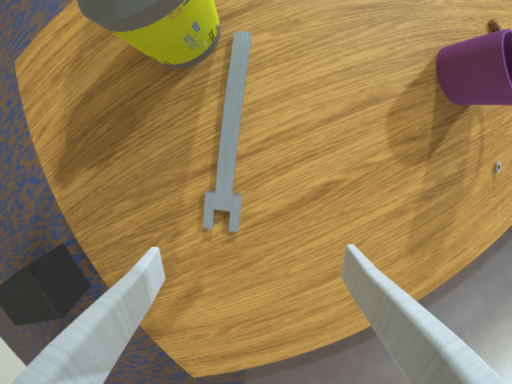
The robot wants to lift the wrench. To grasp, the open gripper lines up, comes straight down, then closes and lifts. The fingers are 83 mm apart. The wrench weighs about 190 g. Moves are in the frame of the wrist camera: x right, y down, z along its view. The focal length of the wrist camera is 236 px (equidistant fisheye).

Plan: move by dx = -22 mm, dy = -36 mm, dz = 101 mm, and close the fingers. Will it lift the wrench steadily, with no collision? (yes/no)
yes

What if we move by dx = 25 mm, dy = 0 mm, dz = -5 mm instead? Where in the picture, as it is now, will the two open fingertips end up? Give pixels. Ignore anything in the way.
[212, 271] and [393, 260]

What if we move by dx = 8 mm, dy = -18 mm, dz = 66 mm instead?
[206, 213] and [322, 211]

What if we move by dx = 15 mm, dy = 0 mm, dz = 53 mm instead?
[213, 242] and [335, 238]

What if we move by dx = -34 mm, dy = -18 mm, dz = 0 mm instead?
[101, 223] and [270, 225]

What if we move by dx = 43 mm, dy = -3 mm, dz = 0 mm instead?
[256, 262] and [416, 248]

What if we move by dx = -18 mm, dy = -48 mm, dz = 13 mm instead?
[137, 163] and [300, 160]

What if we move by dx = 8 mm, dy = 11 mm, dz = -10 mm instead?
[173, 297] and [365, 291]

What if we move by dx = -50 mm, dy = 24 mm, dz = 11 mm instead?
[99, 288] and [237, 301]
